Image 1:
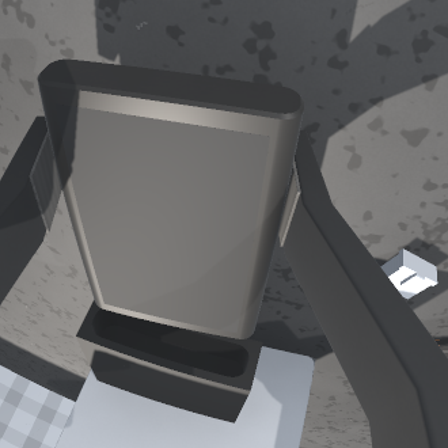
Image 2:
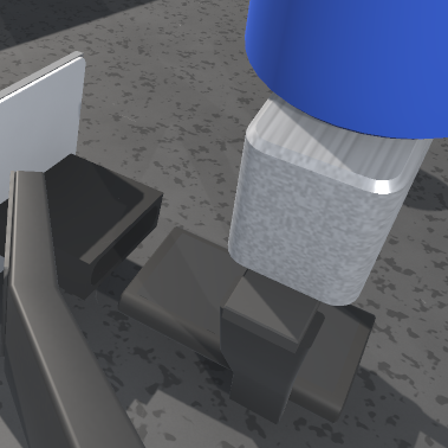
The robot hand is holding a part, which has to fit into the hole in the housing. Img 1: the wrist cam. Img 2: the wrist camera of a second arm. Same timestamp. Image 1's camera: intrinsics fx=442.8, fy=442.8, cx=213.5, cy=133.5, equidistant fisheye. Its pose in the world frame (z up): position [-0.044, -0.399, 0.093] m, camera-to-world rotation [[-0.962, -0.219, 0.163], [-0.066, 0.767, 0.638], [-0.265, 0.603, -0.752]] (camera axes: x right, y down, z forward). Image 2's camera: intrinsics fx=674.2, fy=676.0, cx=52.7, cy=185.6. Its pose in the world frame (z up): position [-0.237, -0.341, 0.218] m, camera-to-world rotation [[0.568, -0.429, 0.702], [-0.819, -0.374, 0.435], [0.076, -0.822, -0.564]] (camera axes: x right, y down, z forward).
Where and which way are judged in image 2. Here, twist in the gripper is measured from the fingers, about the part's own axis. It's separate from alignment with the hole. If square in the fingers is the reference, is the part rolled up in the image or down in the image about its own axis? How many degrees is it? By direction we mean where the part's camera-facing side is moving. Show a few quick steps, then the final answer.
Across its tip, its midline runs from (117, 304) to (174, 231)
Square in the fingers, that would run from (117, 312) to (176, 223)
So it's rolled about 12° up in the image
=> 12° up

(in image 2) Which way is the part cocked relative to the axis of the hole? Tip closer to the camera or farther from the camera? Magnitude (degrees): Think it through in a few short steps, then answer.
If it were straight, the part would be seen about 74° from end-on
It's seen about 77° from end-on
Its back end leans 77 - 74 = 3° farther from the camera, so its tip points closer to the camera
=> 3° closer

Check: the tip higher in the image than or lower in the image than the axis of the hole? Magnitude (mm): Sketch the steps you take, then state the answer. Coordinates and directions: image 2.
Tip at (148, 266), hole at (126, 243)
Gap along the axis ≈ 11.9 mm
Pushed straight in, it lands at (124, 254)
Its miss has a component of 10.9 px down in the image
Scale that way ≈ 2.26 px/mm
Offset = 10.9 / 2.26 = 4.8 mm
=> 4.8 mm lower

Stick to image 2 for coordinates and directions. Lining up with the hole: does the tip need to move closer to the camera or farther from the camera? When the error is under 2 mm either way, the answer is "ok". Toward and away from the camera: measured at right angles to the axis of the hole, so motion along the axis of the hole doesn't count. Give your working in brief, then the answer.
Image 2: tip at (148, 266), hole at (126, 243)
Image 1: tip at (173, 312), hole at (168, 342)
Let g be the gap along the axis, d the offset away from image 2's camera, and s the offset downward in image 2
s ≈ 4.8 mm
In image 2 it looks 12.7 mm out along the axis: 0.95 g + 0.31 d = 12.7
In image 1 it looks 10.4 mm out along the axis: 0.39 g + 0.81 d + 0.43 s = 10.4
Solving: g = 11.9 mm, d = 4.6 mm
=> Closer

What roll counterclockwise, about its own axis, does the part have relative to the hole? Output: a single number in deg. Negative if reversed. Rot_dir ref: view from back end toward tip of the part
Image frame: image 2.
4

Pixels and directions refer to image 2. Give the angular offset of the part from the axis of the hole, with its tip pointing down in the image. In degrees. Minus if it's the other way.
0
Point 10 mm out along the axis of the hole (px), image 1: (168, 330)
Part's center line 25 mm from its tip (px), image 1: (171, 272)
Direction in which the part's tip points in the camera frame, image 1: [-0.04, 0.79, 0.61]
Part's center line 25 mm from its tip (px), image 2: (200, 291)
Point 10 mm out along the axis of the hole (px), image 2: (146, 252)
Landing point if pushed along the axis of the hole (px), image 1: (173, 326)
